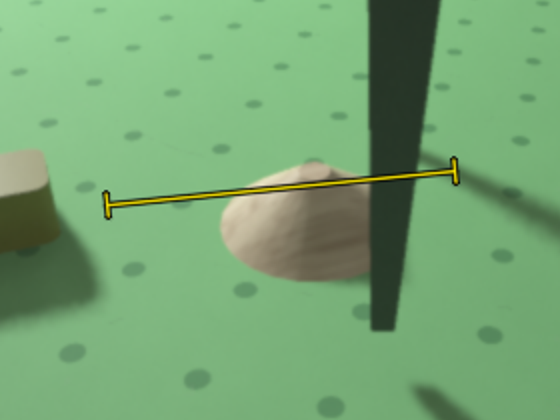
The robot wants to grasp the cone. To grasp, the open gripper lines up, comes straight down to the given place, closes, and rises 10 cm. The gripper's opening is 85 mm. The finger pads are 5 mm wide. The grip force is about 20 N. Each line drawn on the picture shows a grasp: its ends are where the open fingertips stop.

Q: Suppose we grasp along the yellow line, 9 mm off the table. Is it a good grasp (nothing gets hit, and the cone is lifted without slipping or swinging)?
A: No.
